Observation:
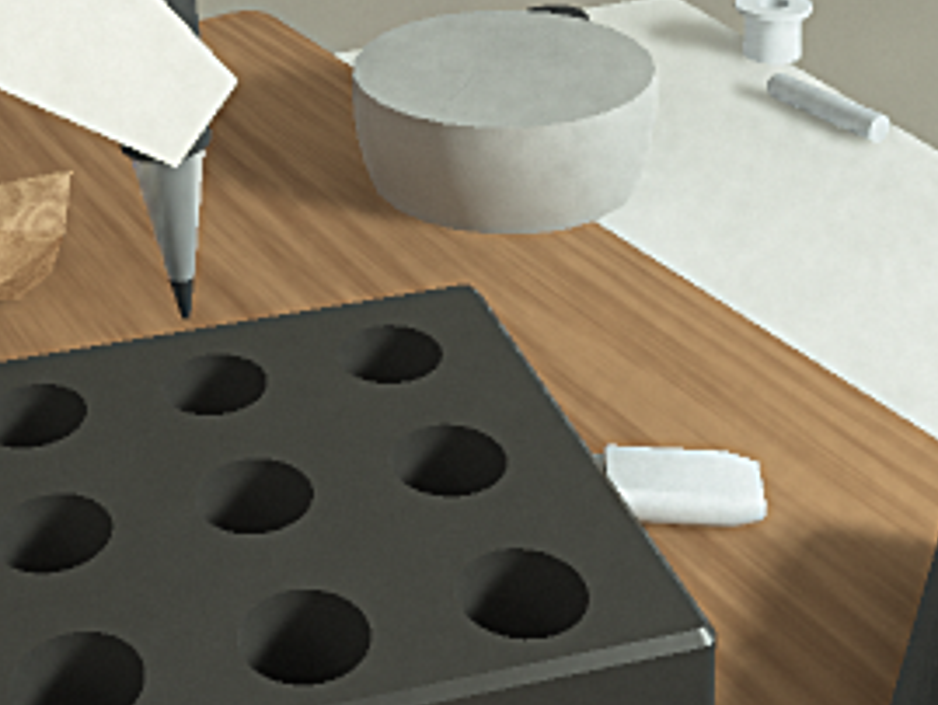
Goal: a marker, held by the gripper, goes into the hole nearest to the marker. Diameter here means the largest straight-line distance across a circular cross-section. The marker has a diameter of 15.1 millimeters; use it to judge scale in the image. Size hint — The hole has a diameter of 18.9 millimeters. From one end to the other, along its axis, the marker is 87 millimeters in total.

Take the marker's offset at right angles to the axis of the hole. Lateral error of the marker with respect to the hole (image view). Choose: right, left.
Left
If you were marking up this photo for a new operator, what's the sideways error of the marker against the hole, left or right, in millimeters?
Left, 3.9 mm
